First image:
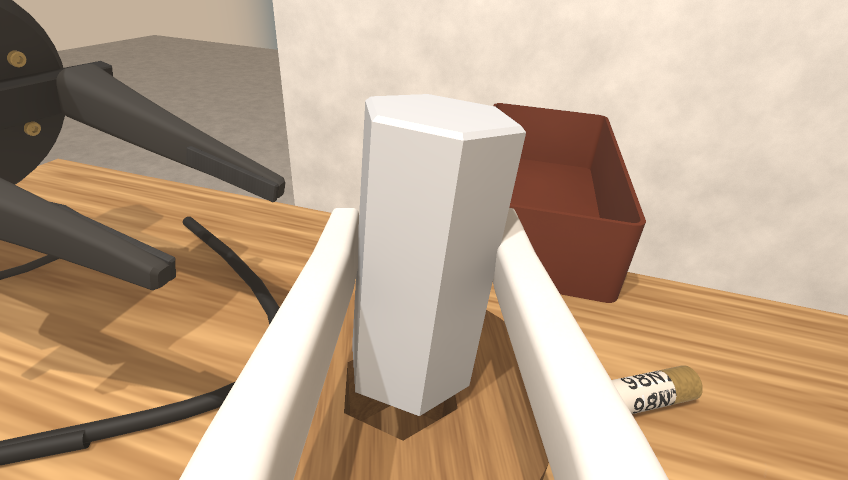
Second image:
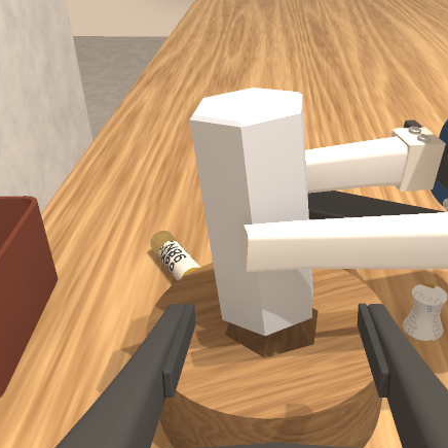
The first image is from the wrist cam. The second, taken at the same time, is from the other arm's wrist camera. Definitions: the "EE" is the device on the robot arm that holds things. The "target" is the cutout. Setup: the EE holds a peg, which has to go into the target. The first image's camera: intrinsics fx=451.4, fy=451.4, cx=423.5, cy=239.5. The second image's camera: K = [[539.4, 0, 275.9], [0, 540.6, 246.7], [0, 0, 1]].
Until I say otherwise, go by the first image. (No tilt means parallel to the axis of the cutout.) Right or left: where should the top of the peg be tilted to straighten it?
left

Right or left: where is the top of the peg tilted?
right

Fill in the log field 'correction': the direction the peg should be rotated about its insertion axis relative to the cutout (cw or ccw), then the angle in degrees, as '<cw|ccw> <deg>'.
cw 5

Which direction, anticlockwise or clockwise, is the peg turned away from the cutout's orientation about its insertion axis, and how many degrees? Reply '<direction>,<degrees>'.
anticlockwise,5

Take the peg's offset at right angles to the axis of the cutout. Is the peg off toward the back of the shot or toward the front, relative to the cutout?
Toward the back

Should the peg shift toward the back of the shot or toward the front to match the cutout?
Toward the front

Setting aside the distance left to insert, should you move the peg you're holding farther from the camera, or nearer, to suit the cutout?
Nearer

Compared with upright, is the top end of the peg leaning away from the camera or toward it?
away

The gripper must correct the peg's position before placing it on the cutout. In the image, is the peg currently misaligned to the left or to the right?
To the right

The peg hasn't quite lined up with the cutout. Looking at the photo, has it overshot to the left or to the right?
It has overshot to the right.

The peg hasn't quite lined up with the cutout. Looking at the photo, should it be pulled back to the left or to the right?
It should be pulled back to the left.
